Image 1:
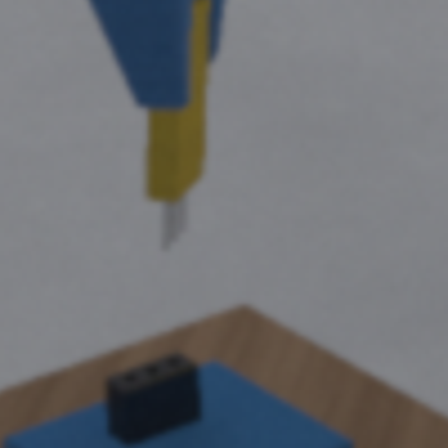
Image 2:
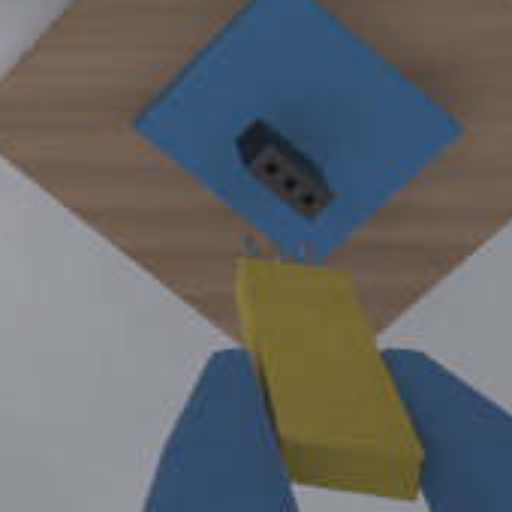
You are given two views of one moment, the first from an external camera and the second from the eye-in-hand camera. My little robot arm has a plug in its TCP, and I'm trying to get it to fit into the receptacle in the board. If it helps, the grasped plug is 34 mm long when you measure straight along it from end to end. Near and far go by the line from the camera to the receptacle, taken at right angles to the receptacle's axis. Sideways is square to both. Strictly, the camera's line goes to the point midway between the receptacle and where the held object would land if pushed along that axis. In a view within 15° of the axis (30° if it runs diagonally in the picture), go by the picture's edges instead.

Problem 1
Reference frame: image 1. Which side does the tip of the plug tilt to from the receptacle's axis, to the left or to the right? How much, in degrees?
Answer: Left, 4°
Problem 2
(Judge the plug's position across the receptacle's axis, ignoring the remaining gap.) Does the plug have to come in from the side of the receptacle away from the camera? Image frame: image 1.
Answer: Yes
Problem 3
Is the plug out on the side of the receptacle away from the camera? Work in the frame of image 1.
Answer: Yes
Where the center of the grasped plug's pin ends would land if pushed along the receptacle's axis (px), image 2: [249, 170]
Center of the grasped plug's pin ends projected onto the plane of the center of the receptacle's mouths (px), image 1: [178, 351]
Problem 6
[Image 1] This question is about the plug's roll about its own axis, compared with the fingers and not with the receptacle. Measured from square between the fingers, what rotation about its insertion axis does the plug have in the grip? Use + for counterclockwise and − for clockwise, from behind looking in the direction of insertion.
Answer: -5°
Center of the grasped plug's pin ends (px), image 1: [173, 239]
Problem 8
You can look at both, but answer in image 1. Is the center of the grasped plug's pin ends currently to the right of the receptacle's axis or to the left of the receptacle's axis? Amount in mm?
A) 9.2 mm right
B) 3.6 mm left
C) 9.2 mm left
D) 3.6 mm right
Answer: D
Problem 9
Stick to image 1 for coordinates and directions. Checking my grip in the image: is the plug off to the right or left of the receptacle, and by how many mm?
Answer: Right, 3.6 mm
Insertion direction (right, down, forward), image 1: [0.01, 0.96, 0.29]
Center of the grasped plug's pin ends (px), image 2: [276, 243]
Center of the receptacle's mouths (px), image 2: [290, 185]
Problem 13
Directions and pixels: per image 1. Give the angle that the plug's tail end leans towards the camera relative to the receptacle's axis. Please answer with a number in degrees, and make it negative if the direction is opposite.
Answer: -2
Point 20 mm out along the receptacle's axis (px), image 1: [146, 234]
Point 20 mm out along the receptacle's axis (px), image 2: [331, 277]
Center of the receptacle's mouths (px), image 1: [152, 369]
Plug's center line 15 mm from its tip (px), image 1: [176, 135]
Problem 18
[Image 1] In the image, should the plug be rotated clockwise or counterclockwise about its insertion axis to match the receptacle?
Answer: clockwise
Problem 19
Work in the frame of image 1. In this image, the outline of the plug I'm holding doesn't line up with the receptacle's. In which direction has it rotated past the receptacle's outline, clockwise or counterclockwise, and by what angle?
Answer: Counterclockwise, 36°.
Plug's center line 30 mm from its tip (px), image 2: [337, 437]
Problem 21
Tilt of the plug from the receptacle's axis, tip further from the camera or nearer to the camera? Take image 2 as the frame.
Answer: Further
